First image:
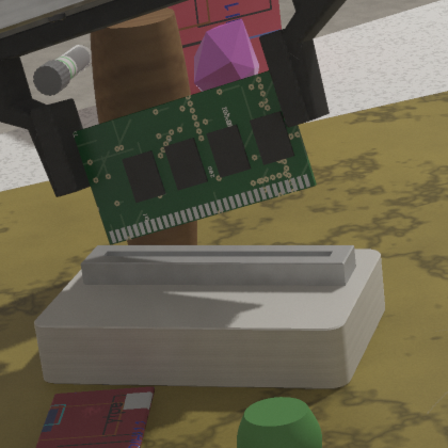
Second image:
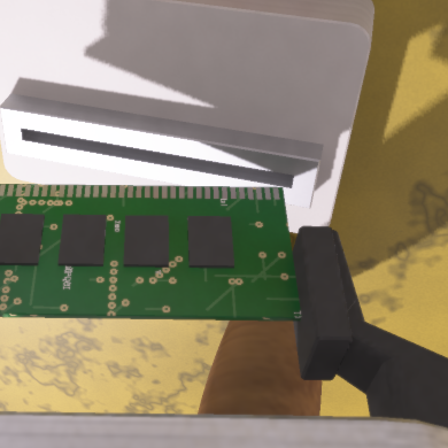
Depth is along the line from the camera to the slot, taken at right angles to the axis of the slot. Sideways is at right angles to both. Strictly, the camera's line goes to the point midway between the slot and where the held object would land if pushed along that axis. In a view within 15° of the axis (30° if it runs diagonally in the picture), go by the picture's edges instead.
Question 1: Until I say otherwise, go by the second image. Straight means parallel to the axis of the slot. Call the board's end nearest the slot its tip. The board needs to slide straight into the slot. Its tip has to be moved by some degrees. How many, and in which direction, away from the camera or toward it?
5 degrees, away from the camera.
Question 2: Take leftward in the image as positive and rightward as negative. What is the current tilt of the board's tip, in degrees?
18°
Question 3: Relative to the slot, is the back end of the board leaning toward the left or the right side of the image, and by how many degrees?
Toward the right side, 18 degrees
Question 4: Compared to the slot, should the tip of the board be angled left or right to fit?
Right.
